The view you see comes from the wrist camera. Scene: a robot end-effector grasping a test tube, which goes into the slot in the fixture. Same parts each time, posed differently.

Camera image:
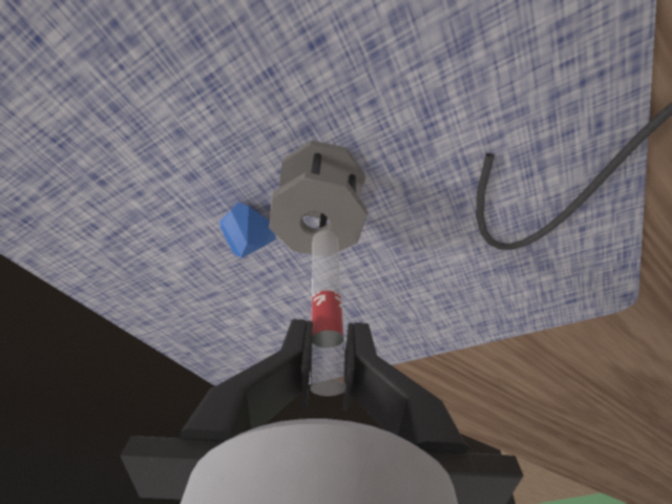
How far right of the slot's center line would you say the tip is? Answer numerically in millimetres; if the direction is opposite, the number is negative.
6
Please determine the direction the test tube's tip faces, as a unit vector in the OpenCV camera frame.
[-0.04, -0.71, 0.71]
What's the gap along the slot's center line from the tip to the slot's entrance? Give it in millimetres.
12 mm

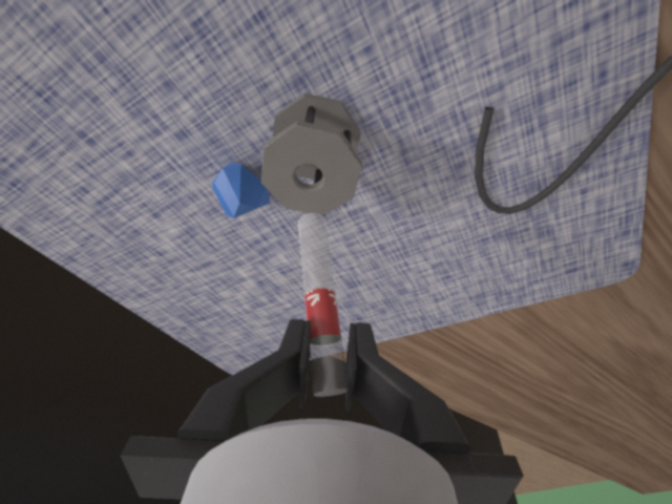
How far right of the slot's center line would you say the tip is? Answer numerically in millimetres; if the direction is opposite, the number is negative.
4
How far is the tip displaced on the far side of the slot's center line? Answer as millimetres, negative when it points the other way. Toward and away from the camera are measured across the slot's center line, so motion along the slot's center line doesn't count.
5
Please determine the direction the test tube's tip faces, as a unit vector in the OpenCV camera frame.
[-0.13, -0.85, 0.51]
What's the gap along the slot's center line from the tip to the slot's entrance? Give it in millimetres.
28 mm

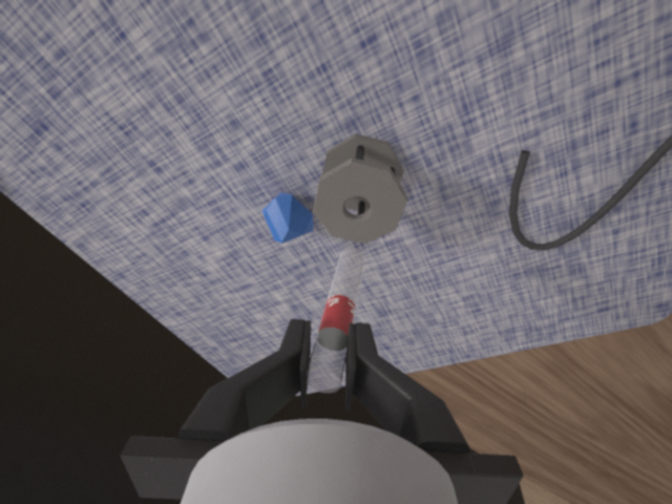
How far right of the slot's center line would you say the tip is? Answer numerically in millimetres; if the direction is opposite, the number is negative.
0
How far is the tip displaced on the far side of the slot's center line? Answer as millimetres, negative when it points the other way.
13
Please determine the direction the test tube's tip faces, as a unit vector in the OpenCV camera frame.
[0.17, -0.54, 0.82]
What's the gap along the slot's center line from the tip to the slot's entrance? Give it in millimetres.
28 mm

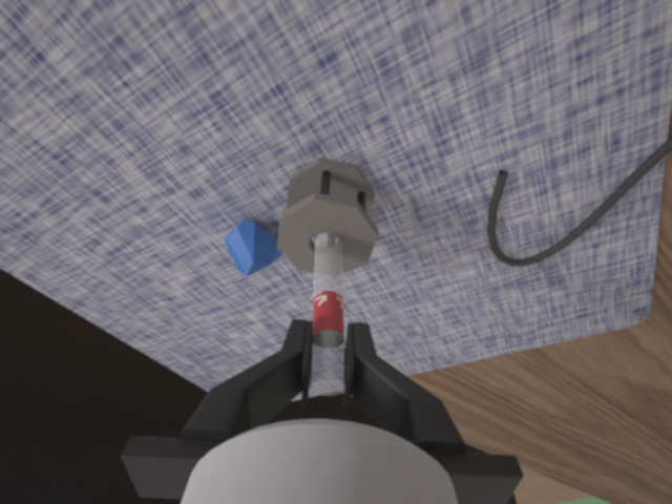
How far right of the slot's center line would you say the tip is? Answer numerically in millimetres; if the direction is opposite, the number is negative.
2
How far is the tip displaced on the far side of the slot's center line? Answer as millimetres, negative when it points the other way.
-3
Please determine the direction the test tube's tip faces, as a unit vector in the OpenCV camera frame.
[-0.02, -0.69, 0.72]
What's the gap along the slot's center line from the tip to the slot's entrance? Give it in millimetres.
0 mm

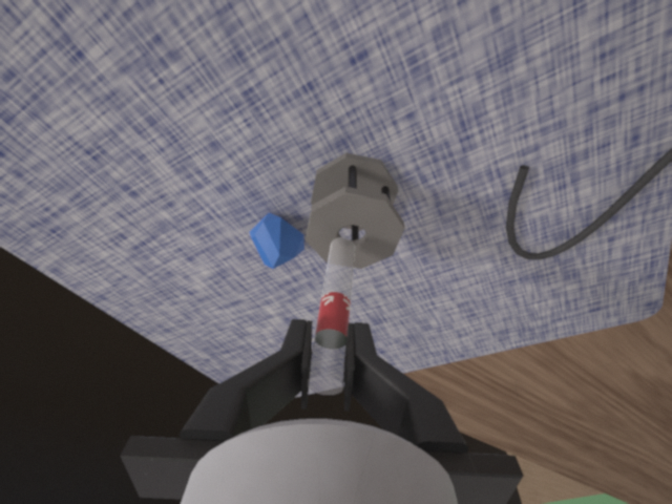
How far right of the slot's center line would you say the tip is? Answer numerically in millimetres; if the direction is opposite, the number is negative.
-5
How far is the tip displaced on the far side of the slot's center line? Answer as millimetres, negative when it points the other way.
0
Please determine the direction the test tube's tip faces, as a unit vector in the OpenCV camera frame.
[0.10, -0.64, 0.76]
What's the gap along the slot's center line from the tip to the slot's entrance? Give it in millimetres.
8 mm

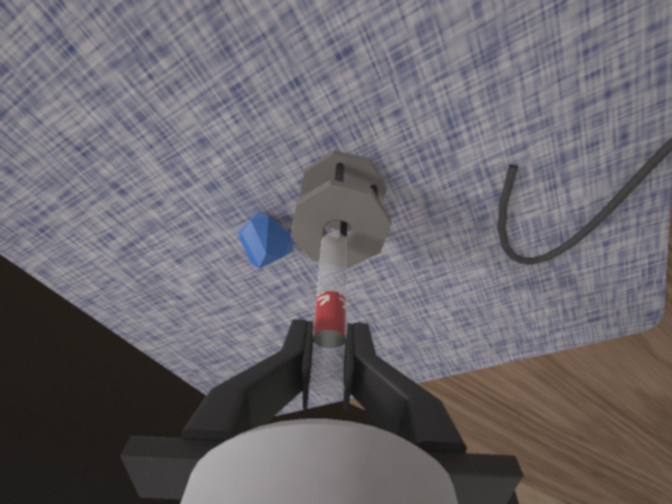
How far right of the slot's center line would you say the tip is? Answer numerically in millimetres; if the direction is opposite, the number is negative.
-2
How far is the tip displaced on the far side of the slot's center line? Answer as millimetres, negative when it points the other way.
1
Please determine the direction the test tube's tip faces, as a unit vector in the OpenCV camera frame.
[0.03, -0.69, 0.73]
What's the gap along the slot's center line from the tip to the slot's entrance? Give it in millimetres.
6 mm

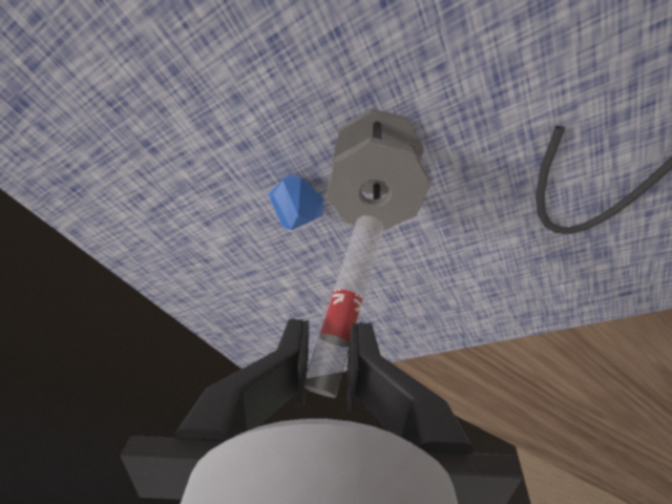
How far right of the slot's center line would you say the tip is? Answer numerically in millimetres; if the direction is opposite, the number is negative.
-2
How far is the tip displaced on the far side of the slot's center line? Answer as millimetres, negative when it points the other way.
1
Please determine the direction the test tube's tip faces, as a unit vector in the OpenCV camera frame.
[0.29, -0.83, 0.48]
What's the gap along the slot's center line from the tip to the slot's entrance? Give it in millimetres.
23 mm
